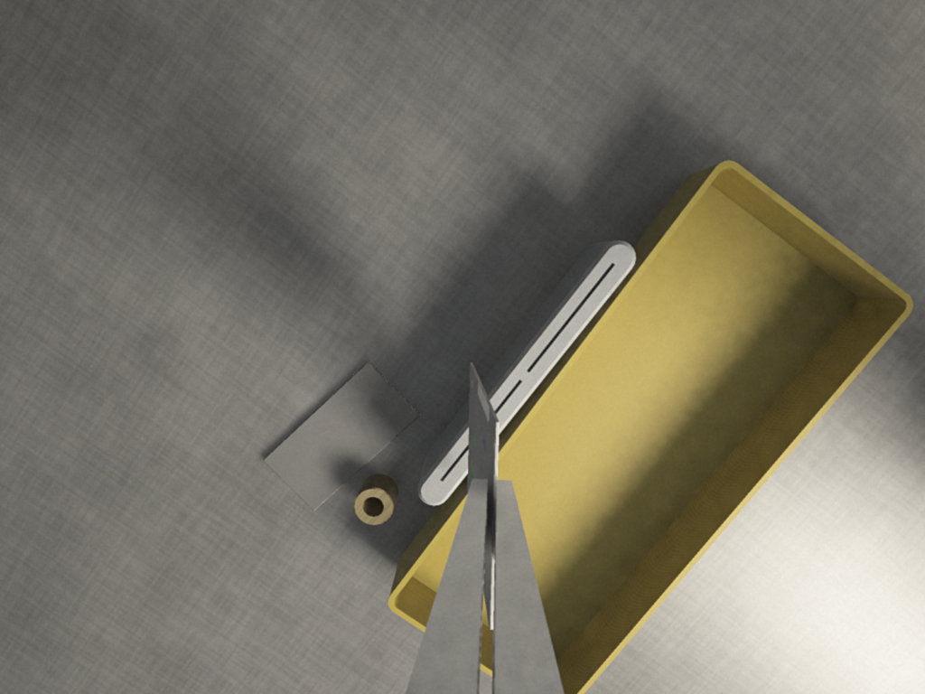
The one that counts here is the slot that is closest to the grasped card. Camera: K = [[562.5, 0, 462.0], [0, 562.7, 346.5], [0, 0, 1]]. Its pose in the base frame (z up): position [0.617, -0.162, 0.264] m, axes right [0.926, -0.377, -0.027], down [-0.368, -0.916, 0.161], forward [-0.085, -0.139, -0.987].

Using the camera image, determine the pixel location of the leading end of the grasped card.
(469, 429)
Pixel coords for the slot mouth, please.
(480, 431)
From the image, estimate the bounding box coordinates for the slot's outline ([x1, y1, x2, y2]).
[441, 381, 521, 480]
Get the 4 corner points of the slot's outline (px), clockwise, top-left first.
(518, 381), (521, 383), (443, 480), (441, 478)
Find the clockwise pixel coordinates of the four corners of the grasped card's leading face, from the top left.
(470, 366), (472, 366), (469, 491), (467, 491)
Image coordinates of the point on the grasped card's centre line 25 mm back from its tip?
(474, 449)
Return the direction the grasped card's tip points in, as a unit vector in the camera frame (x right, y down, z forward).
[-0.06, -0.14, 0.99]
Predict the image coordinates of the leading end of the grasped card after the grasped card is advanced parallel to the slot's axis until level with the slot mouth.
(470, 422)
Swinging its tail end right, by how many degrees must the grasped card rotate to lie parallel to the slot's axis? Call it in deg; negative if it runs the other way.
-5
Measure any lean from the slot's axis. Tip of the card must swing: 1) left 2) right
2
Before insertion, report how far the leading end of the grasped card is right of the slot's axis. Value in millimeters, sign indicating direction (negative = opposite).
-4
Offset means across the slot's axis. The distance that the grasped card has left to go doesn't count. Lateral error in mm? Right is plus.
-4 mm
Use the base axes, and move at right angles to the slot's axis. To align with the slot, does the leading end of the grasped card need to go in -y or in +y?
-y
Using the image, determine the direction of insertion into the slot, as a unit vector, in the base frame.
[0.00, 0.00, -1.00]
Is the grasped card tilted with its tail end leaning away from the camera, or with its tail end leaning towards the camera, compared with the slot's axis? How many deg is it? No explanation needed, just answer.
1° towards
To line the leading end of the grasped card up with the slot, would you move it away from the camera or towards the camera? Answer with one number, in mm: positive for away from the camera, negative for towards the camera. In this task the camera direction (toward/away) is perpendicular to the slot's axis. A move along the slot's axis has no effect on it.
+4
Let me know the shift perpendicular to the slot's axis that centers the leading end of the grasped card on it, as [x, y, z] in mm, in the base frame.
[2.6, -5.1, 0.0]
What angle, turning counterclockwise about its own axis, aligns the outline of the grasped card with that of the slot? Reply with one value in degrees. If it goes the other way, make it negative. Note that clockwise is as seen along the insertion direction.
-36
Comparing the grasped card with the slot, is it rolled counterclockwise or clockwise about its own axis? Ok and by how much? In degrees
36° counterclockwise
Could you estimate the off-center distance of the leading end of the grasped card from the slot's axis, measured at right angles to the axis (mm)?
6
